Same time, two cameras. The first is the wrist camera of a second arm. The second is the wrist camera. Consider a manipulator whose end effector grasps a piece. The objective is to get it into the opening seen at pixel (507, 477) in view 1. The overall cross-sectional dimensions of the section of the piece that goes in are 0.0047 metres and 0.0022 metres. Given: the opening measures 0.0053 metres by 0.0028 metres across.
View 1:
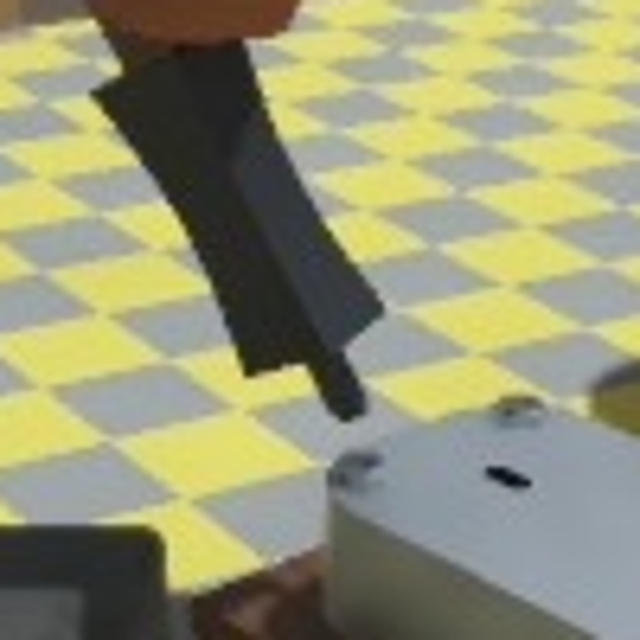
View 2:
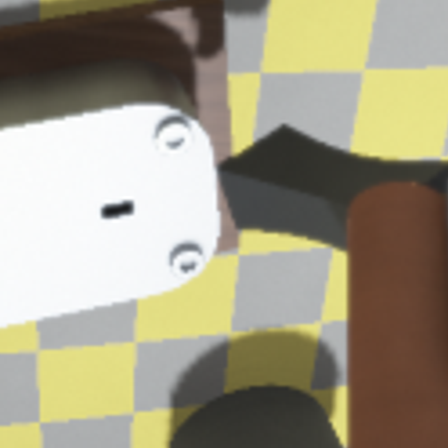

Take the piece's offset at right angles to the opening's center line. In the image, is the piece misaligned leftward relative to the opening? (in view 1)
Yes
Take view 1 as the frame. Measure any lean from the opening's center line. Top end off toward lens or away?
away
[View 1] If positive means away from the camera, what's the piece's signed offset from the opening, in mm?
+6.8 mm
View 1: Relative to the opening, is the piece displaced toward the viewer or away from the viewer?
Away from the viewer
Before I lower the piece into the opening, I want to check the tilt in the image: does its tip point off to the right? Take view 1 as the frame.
Yes
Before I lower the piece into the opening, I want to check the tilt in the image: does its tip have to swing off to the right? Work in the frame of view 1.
No
